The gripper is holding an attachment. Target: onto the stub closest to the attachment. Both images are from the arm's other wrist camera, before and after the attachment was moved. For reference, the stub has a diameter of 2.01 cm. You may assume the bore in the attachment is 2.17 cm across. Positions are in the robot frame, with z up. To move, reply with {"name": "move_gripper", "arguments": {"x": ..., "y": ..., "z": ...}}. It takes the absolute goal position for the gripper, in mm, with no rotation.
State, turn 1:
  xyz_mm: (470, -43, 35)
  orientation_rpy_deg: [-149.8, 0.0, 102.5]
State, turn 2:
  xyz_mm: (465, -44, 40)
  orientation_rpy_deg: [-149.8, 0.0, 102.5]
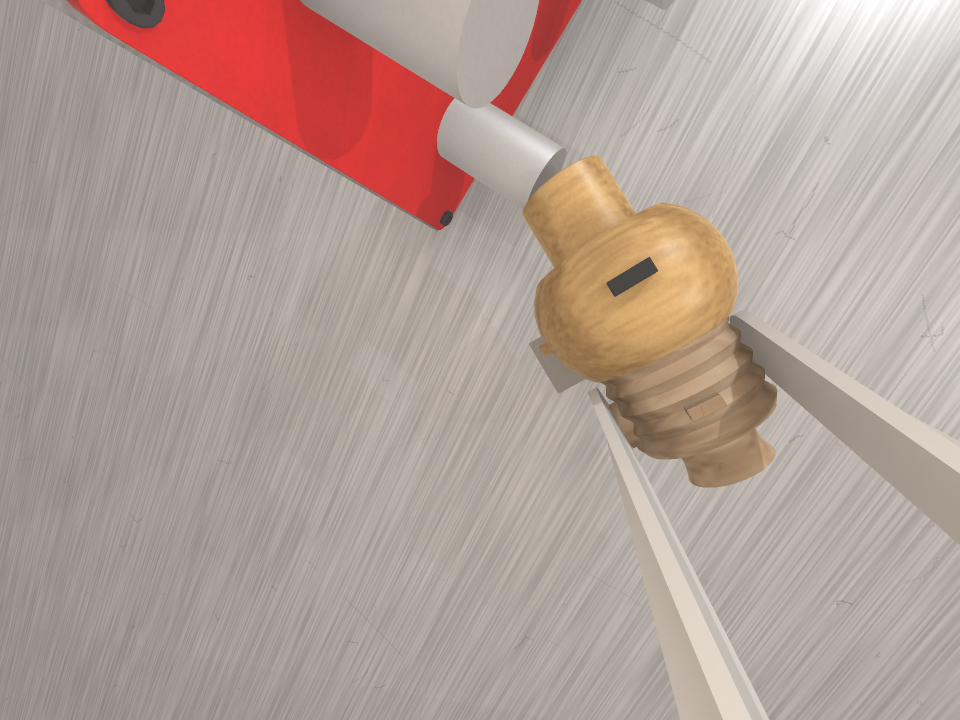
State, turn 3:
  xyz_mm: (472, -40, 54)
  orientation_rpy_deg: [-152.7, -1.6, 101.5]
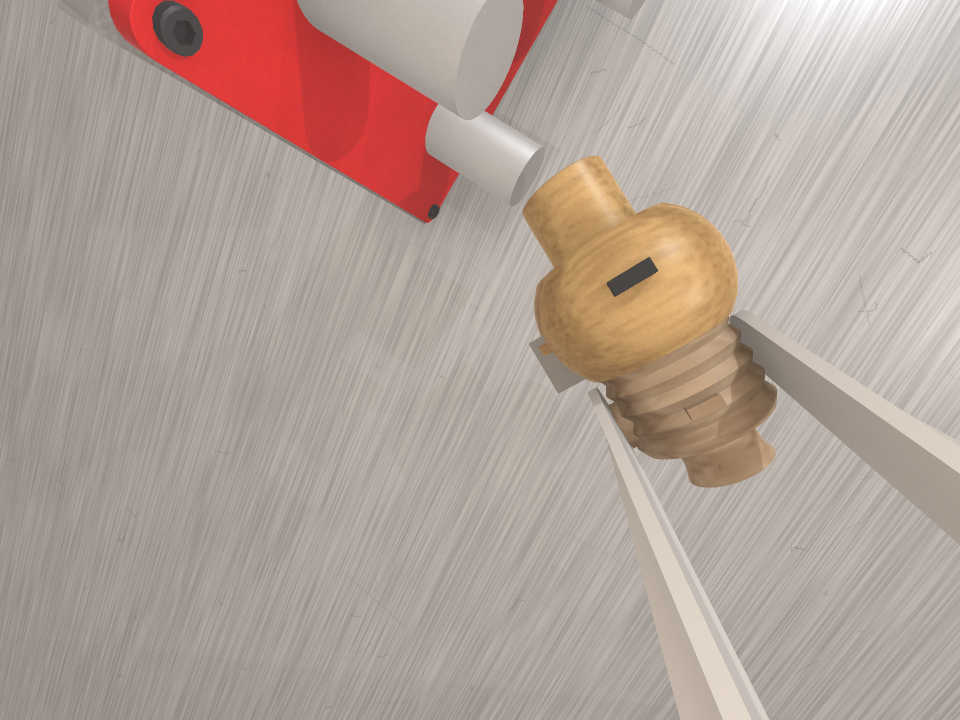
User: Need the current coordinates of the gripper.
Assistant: (472, -40, 54)

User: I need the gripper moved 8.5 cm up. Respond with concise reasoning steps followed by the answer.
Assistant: Now at (472, -40, 54)
Move by (0, 0, 85)
x: 472 + 0 = 472
y: -40 + 0 = -40
z: 54 + 85 = 139
So: {"name": "move_gripper", "arguments": {"x": 472, "y": -40, "z": 139}}

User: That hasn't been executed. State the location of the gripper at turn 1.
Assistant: (470, -43, 35)
